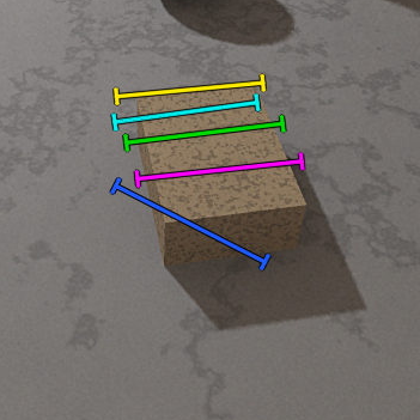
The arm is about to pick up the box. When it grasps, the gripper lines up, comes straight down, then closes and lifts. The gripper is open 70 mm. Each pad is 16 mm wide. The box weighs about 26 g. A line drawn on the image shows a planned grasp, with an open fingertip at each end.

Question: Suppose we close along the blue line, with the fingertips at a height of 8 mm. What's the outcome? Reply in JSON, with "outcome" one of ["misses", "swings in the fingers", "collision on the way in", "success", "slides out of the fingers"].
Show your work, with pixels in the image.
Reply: Open fingertips: (115, 185) and (264, 262)
Way in: clear.
The fingers overlap it by 18 mm from their tips.
They meet a corner or a slope.
That's too steep for friction to hold.
Answer: {"outcome": "slides out of the fingers"}
